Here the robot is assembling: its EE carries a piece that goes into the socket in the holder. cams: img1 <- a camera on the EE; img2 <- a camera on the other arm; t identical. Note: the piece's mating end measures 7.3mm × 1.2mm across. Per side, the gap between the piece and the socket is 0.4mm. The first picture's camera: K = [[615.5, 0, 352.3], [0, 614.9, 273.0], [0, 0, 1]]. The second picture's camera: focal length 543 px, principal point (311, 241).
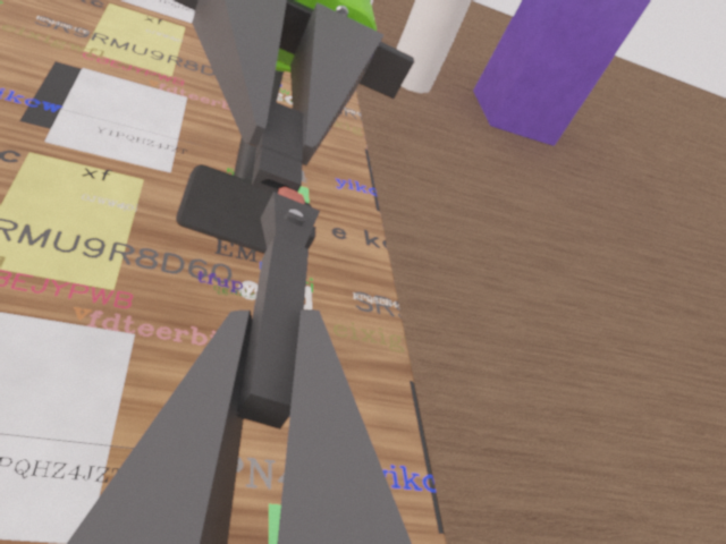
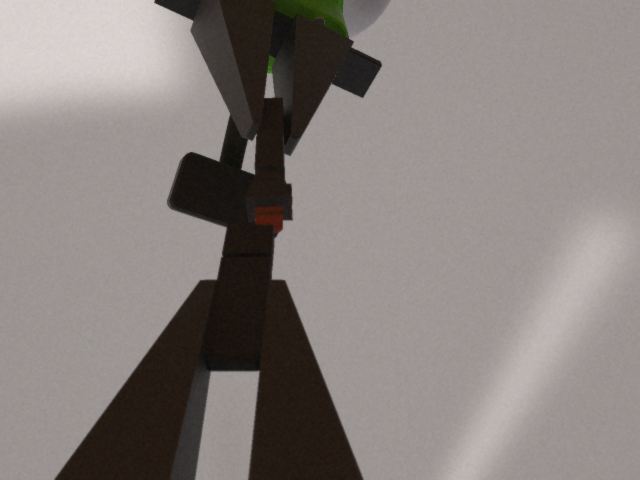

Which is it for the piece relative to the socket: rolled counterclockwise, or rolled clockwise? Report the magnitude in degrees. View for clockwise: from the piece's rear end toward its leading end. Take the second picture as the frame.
1° clockwise
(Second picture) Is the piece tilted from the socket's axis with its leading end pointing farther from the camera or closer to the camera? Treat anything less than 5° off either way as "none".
none
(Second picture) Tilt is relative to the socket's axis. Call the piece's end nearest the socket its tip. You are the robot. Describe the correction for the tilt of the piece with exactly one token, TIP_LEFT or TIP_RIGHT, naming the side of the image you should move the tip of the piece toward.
TIP_LEFT
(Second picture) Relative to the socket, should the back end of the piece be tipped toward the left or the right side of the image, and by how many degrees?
Toward the right side, 3 degrees
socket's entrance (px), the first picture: (276, 185)
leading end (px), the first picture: (293, 192)
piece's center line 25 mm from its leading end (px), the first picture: (285, 252)
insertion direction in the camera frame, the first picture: [-0.05, -0.66, 0.75]
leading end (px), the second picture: (268, 231)
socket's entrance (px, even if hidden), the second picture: (251, 233)
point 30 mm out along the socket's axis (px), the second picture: (259, 169)
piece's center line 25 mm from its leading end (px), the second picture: (270, 177)
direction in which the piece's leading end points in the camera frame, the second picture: [0.05, 0.65, -0.76]
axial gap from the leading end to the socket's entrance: 1 mm
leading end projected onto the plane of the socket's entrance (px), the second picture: (268, 234)
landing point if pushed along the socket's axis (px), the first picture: (293, 190)
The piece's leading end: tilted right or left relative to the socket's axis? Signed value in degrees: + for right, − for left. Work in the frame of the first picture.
+3
